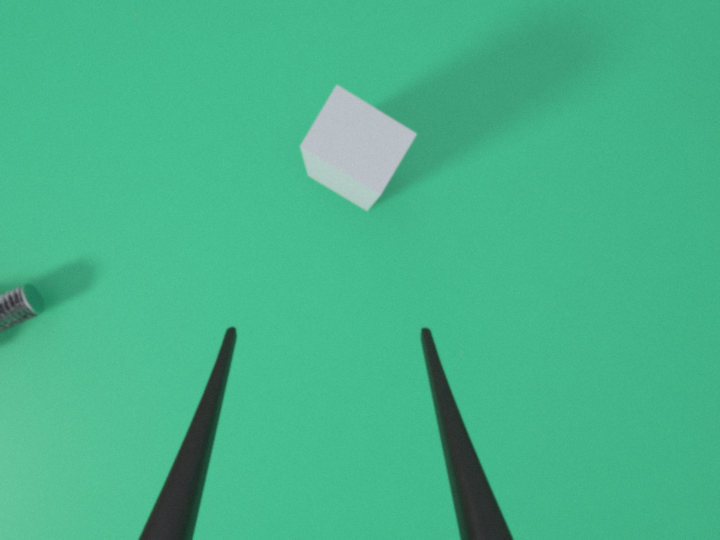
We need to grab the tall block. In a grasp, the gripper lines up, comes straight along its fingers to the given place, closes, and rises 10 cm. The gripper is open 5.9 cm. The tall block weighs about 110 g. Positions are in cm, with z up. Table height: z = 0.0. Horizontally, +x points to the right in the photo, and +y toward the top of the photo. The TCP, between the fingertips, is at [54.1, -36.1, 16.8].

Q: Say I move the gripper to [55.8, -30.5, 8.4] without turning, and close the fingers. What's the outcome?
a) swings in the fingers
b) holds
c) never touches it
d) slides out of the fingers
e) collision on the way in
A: d
